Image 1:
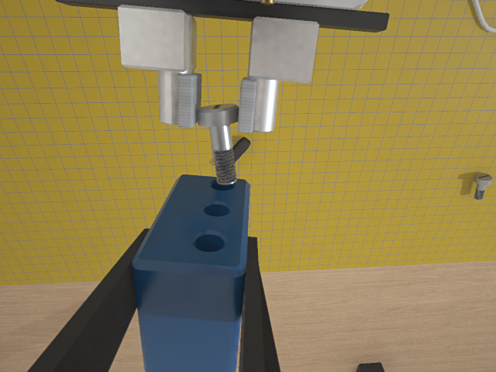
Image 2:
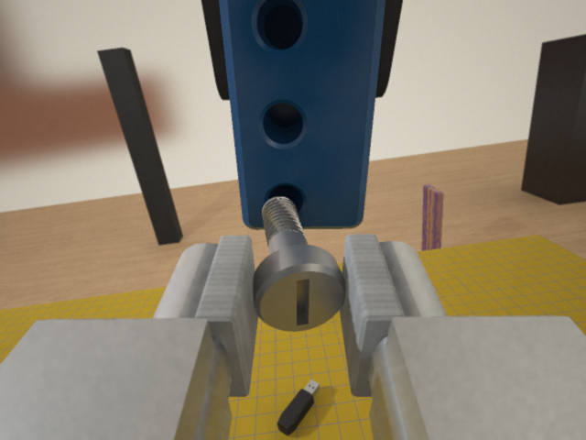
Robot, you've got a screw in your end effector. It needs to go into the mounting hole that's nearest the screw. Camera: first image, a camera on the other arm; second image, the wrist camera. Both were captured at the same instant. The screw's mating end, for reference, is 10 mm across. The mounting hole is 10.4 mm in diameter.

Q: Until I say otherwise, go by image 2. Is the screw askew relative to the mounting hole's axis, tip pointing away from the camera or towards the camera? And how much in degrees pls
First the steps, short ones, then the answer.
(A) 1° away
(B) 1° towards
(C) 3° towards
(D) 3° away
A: Tip at [278, 210]
30 mm back along its center line: [297, 284]
If it were straight, that would be at [271, 277]
The difference has a component of 6.8 px away from the camera
At about 3.73 px/mm, that's 6.8 / 3.73 = 1.8 mm
Its tail end leans asin(1.8 / 30) = 3° that way, so its tip points towards the camera
So: C

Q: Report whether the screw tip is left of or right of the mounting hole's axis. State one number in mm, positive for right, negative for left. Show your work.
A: Tip at [278, 210], mounting hole at [285, 202]
Gap along the axis ≈ 1.0 mm
Pushed straight in, it lands at [278, 208]
Its miss has a component of 6.1 px left
Scale that way ≈ 3.44 px/mm
Offset = 6.1 / 3.44 = 1.8 mm
So: -1.8

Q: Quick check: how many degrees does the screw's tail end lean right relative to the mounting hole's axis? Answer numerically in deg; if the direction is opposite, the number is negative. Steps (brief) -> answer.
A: Tip at [278, 210]
30 mm back along its center line: [297, 284]
If it were straight, that would be at [271, 277]
The difference has a component of 26.8 px right
At about 4.77 px/mm, that's 26.8 / 4.77 = 5.6 mm
Its tail end leans asin(5.6 / 30) = 11° that way, so its tip points left
So: 11

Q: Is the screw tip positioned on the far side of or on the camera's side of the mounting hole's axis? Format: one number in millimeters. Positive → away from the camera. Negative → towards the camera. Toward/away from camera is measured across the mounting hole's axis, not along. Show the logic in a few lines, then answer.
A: Image 2: tip at [278, 210], mounting hole at [285, 202]
Image 1: tip at [227, 181], mounting hole at [222, 184]
Let g be the gap along the axis, d the offset away from image 2's camera, and s the offset to the right in image 2
s ≈ -1.8 mm
In image 2 it looks 2.3 mm out along the axis: 0.44 g + 0.9 d + 0.02 s = 2.3
In image 1 it looks 1.7 mm out along the axis: 0.89 g + 0.44 d + 0.09 s = 1.7
Solving: g = 1.1 mm, d = 2.1 mm
So: 2.1
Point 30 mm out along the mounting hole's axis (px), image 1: [225, 123]
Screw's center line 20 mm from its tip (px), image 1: [221, 140]
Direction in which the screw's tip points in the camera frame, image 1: [0.10, 0.92, 0.37]
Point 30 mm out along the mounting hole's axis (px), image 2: [281, 266]
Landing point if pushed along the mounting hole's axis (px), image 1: [227, 183]

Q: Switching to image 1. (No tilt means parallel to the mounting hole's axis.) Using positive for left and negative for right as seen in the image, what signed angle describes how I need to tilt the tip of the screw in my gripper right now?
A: 10°

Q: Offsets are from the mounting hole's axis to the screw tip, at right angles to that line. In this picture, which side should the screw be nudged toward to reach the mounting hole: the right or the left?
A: It should be nudged toward the left.

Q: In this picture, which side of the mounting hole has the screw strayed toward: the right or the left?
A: It has strayed toward the right.
